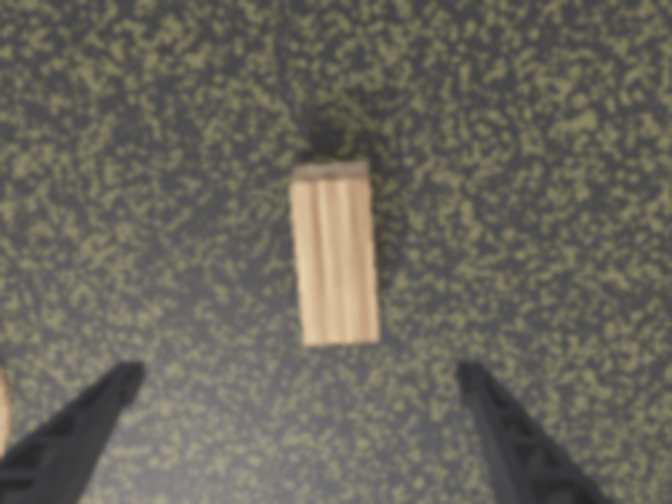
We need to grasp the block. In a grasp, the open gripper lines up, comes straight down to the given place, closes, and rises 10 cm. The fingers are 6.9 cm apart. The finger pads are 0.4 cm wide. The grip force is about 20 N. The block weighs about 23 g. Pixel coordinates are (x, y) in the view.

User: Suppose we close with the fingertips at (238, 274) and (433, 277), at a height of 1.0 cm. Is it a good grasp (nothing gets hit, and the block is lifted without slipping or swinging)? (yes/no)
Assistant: yes
